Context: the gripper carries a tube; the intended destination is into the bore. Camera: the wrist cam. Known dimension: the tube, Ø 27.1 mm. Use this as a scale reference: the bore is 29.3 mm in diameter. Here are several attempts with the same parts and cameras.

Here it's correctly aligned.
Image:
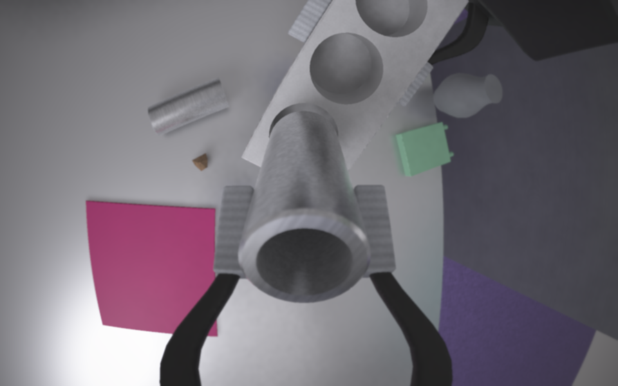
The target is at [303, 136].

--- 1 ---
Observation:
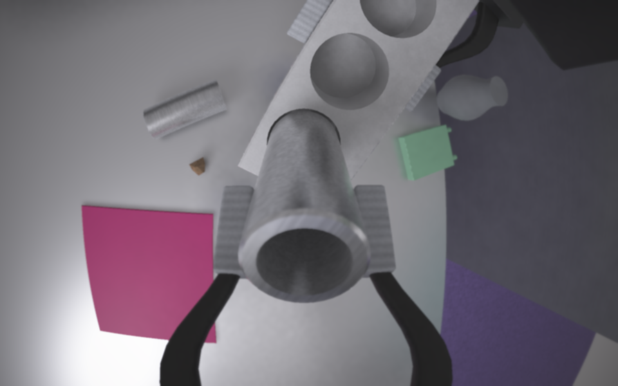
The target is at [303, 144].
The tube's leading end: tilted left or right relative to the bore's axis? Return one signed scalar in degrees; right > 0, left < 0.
0
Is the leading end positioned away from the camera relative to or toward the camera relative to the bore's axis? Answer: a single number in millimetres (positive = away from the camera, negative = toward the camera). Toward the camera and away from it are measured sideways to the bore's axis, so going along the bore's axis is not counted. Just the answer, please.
-0.1
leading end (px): [303, 144]

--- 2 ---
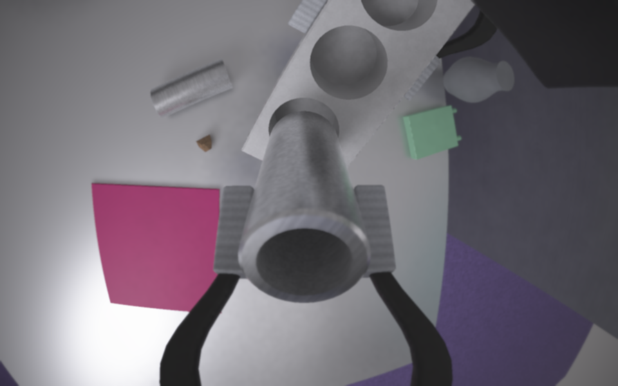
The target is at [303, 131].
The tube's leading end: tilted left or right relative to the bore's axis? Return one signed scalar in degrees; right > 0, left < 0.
-2
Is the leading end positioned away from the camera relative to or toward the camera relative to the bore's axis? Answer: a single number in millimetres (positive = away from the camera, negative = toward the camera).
+2.1
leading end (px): [303, 144]

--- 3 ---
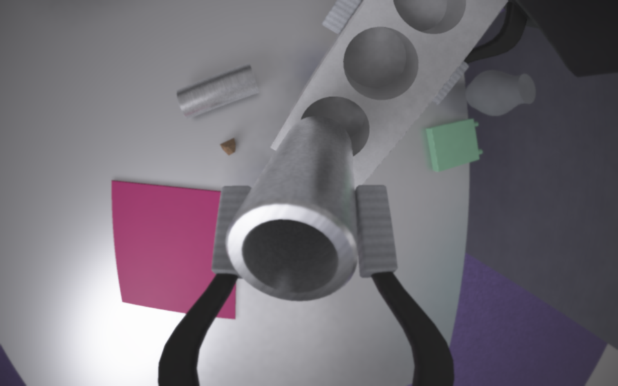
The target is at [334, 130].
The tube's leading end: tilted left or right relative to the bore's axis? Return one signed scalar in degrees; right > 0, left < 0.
+2
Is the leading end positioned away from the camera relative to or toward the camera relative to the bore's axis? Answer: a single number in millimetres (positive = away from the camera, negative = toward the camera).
+5.2
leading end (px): [317, 149]

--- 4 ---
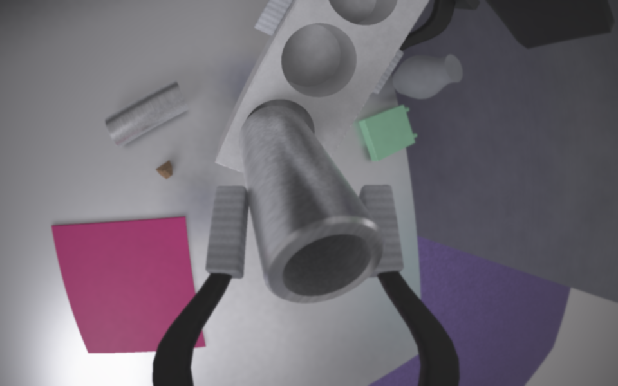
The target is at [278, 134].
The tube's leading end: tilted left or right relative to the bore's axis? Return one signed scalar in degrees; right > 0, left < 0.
-4
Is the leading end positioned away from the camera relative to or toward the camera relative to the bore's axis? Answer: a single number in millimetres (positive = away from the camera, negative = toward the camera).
-0.5
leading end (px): [273, 138]

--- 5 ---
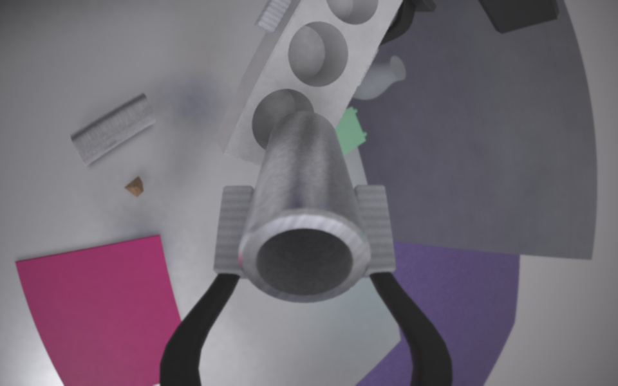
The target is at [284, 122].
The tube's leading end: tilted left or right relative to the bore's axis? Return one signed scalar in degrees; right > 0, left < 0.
+26
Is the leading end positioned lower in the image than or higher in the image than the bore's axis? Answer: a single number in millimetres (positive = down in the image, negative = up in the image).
+5.4
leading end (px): [303, 144]

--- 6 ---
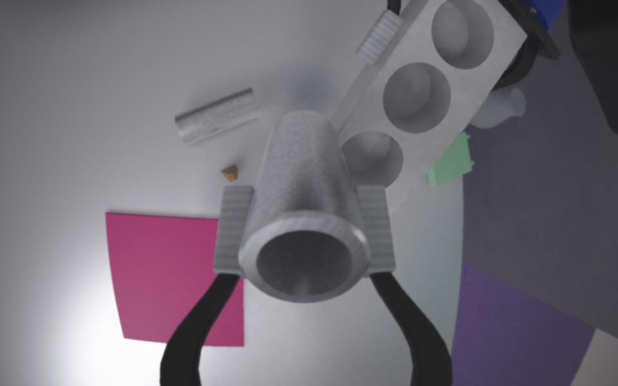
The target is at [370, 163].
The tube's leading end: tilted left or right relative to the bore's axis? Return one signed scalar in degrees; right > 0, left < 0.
0
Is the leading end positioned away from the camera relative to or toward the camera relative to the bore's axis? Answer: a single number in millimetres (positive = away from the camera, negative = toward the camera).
-16.5
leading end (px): [303, 143]

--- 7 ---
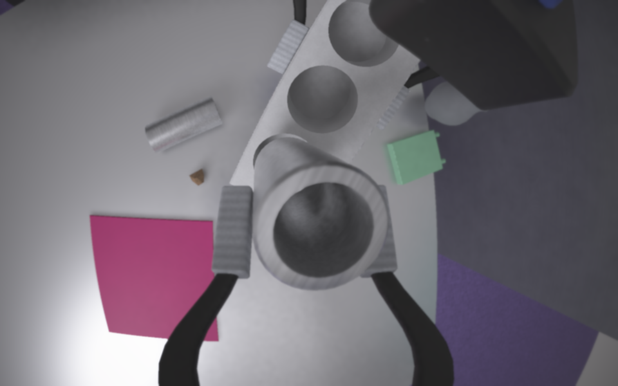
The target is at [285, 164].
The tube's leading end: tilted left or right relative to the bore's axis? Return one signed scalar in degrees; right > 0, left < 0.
-7
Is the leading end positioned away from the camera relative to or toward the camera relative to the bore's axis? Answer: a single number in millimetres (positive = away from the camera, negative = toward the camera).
-3.8
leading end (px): [288, 170]
